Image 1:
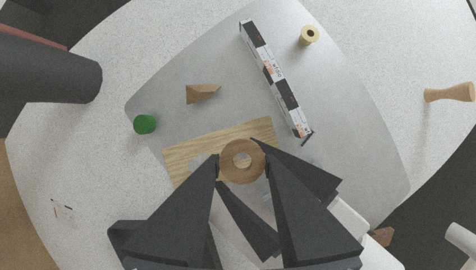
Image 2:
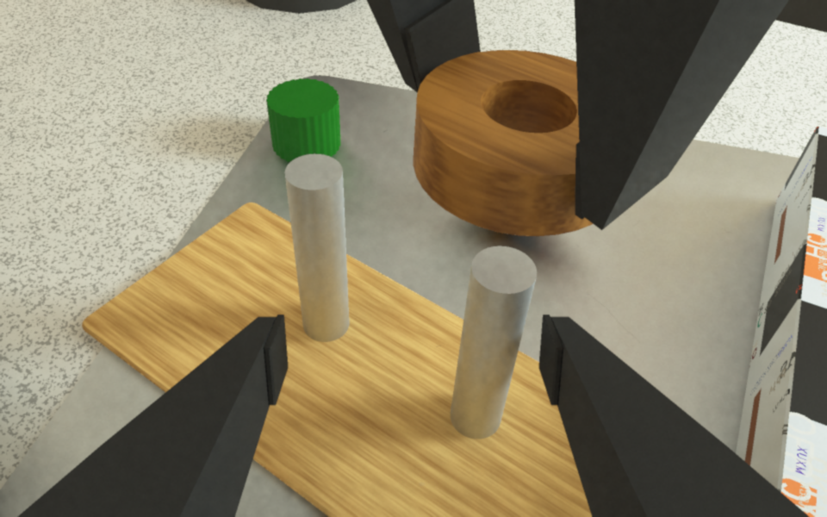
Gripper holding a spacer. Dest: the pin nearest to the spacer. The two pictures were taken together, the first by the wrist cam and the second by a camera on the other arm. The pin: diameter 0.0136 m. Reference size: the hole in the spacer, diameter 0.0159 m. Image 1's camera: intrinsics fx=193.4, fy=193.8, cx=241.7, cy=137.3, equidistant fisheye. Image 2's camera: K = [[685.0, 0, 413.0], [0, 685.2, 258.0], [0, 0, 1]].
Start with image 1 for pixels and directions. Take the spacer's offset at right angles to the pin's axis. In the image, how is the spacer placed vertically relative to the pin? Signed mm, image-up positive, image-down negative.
-1.7 mm

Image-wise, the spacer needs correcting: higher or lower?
Higher

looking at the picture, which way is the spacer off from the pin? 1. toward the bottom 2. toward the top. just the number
1
